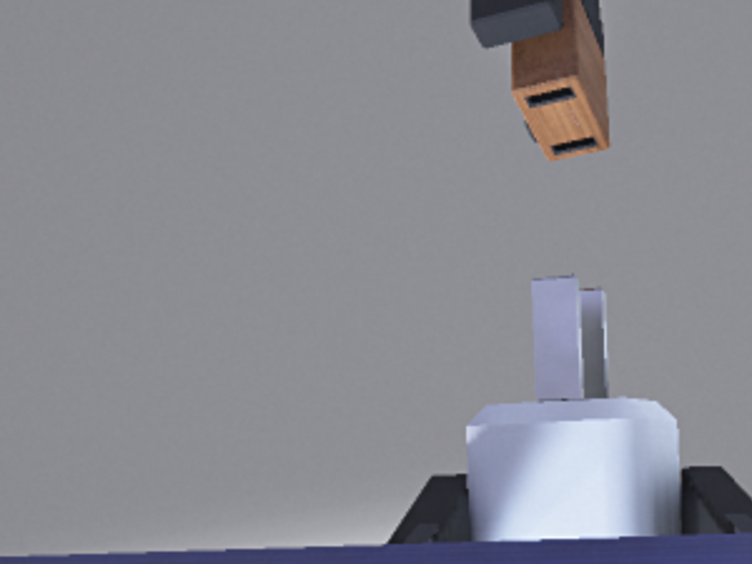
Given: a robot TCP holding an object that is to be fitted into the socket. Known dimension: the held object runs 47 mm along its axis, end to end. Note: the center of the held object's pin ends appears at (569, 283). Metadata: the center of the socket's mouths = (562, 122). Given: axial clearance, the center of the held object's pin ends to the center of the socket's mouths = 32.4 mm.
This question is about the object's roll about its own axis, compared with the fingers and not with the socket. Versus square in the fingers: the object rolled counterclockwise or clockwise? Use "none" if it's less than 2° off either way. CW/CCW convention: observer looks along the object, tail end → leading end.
Counterclockwise
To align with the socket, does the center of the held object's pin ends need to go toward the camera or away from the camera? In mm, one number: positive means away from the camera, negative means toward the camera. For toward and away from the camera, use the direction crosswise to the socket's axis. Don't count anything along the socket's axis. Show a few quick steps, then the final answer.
Leading end at (569, 283), socket at (562, 122)
Gap along the axis ≈ 32.4 mm
Pushed straight in, it lands at (562, 100)
Its miss has a component of 21.7 px toward the camera
Scale that way ≈ 4.16 px/mm
Offset = 21.7 / 4.16 = 5.2 mm
Answer: 5.2
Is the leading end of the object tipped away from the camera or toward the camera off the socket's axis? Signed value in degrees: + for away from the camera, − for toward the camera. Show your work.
If it were straight, the object would be seen about 60° from end-on
It's seen about 81° from end-on
Its tail end leans 81 - 60 = 21° away from the camera, so its leading end points toward the camera
Answer: -21
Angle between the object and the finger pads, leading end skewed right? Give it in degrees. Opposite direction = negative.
0
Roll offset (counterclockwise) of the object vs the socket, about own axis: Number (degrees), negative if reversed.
2
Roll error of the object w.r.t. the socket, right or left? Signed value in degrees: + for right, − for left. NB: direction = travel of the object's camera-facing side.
-2
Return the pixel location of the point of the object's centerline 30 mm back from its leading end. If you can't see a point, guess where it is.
(577, 496)
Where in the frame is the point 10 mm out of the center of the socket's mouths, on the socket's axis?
(564, 174)
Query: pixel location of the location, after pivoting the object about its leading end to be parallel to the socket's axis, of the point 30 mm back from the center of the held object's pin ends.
(577, 484)
